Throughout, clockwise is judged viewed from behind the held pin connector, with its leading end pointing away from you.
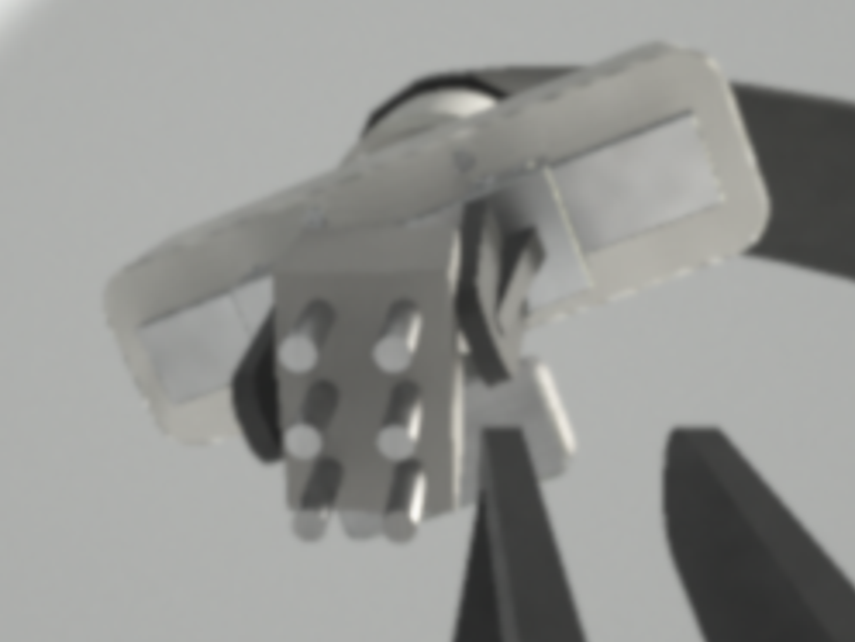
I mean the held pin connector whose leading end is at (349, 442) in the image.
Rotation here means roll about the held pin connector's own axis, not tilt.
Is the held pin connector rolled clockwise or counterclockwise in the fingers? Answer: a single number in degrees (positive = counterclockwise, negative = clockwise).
+20.9
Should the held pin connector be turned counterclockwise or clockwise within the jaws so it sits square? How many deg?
20.9 degrees clockwise
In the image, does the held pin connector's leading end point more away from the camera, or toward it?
Toward
